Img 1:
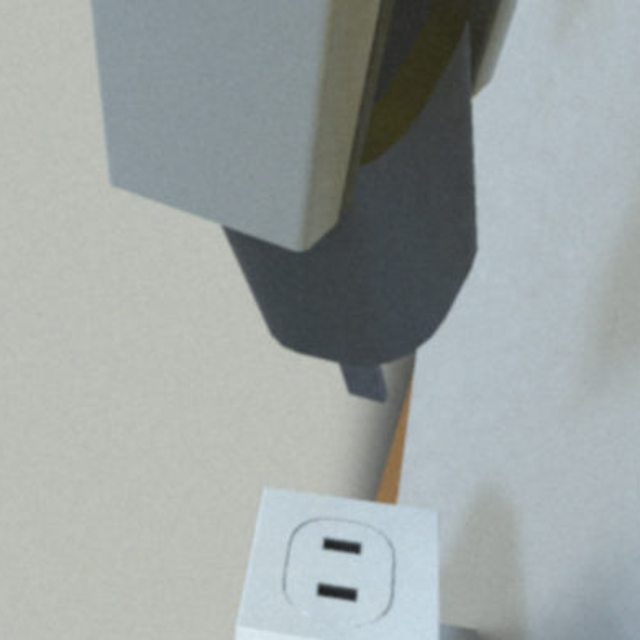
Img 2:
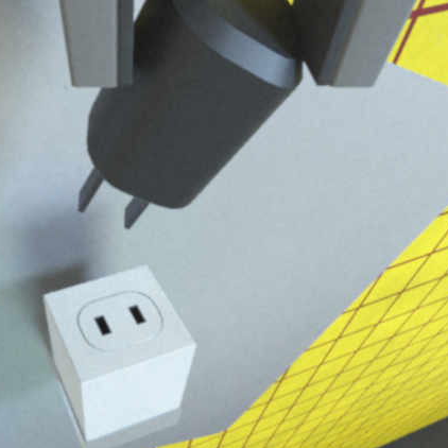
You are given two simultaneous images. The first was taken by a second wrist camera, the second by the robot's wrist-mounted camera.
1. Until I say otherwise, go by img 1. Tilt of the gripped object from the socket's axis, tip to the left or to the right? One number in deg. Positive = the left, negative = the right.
-16
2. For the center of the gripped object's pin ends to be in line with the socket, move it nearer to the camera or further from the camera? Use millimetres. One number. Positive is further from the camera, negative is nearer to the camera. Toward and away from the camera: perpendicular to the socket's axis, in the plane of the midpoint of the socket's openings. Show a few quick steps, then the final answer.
Img 1: tip at (386, 363), socket at (339, 568)
Img 2: tip at (103, 211), socket at (120, 319)
Let g be the gap along the axis, d the offset away from img 1's camera, and s the offset to the right in img 1
s ≈ -1.4 mm
In img 1 it looks 34.5 mm out along the axis: 0.63 g + 0.78 d + 0.01 s = 34.5
In img 2 it looks 27.1 mm out along the axis: 0.62 g - 0.24 d + 0.75 s = 27.1
Solving: g = 47.6 mm, d = 5.8 mm
So: -5.8
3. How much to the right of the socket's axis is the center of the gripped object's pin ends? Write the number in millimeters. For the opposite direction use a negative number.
-1.4
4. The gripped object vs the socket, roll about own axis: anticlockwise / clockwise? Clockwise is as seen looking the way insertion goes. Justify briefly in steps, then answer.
Across its tip, its midline runs from (368, 359) to (404, 367)
Matched to the socket, that would run from (366, 365) to (406, 361)
So it's rolled about 22° clockwise
So: Clockwise
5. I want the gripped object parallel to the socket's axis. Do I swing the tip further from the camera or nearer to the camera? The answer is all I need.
Nearer
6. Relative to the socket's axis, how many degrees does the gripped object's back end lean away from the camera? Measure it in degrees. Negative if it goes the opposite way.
-23
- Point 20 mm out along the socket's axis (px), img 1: (357, 504)
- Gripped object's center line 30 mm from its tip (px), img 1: (353, 228)
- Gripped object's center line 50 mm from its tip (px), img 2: (232, 25)
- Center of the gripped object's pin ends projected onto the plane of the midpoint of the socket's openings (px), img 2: (104, 326)
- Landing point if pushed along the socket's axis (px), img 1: (338, 547)
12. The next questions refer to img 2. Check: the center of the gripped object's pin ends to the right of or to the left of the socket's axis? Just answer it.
Left
